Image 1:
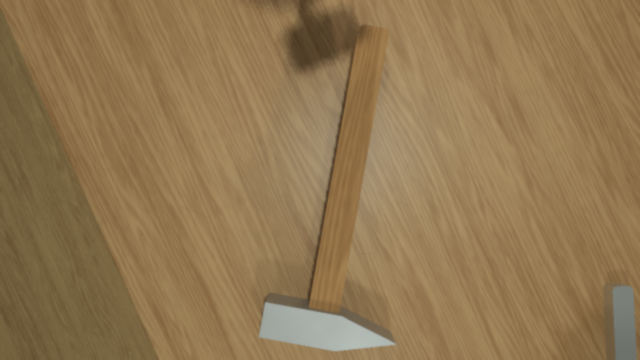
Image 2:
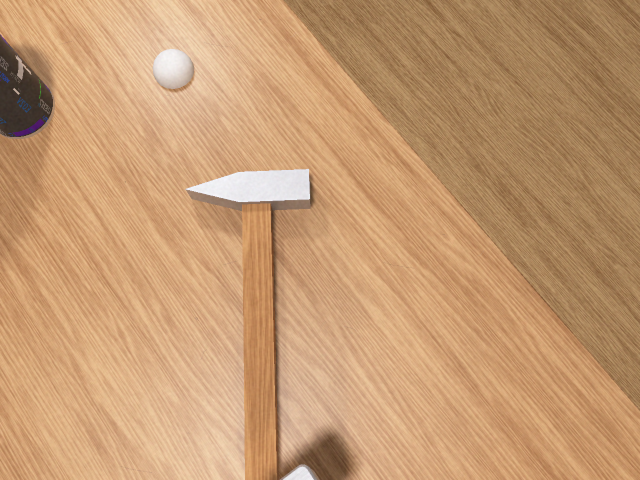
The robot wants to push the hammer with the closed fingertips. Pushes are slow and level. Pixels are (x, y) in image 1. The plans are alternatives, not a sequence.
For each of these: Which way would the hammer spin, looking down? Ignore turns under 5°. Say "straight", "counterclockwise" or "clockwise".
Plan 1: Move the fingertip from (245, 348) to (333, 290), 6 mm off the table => clockwise
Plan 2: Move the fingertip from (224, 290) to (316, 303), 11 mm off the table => straight
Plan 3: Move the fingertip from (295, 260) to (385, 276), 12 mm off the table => clockwise
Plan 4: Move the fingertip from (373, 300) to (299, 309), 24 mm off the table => straight
